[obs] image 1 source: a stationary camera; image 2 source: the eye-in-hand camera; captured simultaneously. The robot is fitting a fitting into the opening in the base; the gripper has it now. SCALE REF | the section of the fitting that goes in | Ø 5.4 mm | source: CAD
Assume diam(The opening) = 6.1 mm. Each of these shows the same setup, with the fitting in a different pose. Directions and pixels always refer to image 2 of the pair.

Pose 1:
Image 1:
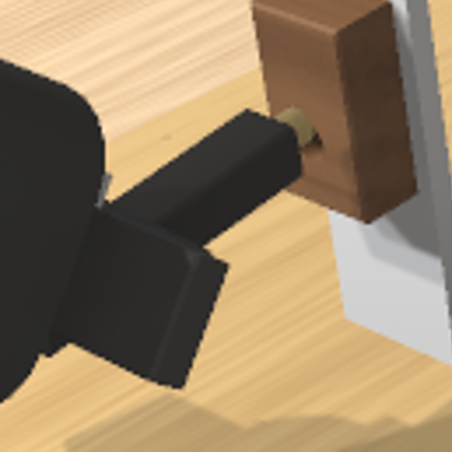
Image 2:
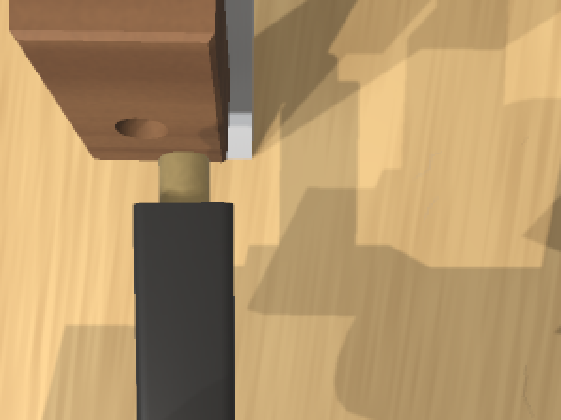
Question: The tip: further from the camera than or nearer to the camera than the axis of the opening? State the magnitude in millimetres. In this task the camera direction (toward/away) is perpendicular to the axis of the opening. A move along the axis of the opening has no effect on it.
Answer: Nearer, 8.1 mm
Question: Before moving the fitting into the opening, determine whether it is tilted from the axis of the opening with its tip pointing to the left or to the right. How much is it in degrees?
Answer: Left, 3°
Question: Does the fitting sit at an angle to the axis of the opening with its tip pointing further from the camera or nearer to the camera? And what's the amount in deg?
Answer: Nearer, 2°

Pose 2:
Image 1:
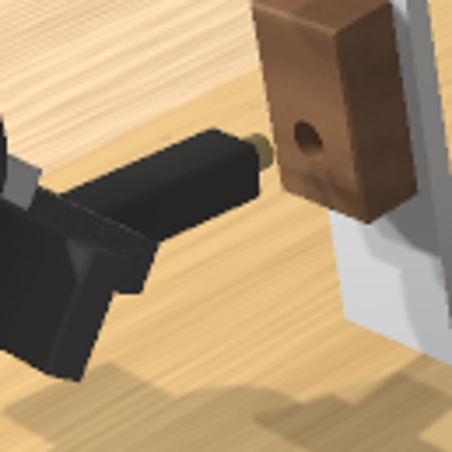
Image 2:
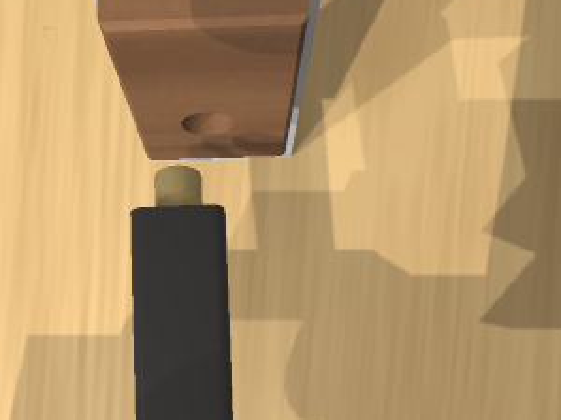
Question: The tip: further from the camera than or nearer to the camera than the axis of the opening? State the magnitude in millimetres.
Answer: Nearer, 0.1 mm
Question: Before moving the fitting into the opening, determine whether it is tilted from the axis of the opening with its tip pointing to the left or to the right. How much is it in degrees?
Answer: Left, 1°
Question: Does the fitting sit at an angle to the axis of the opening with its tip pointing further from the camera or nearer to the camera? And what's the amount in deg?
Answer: Further, 7°
